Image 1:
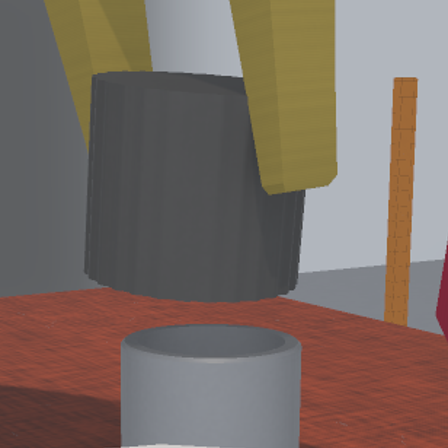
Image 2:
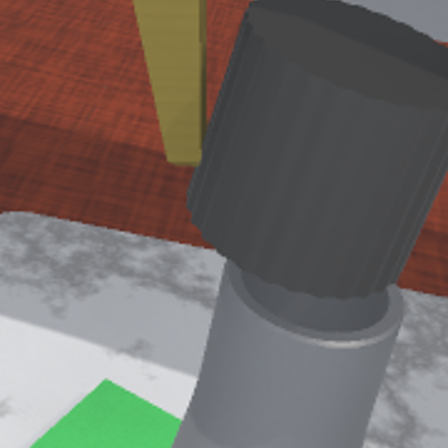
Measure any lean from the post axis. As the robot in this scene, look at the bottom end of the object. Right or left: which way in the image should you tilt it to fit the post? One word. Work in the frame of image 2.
right
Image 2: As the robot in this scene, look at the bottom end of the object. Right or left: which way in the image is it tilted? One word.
left
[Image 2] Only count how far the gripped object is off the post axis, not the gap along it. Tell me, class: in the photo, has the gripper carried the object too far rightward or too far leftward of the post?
It has carried it too far leftward.
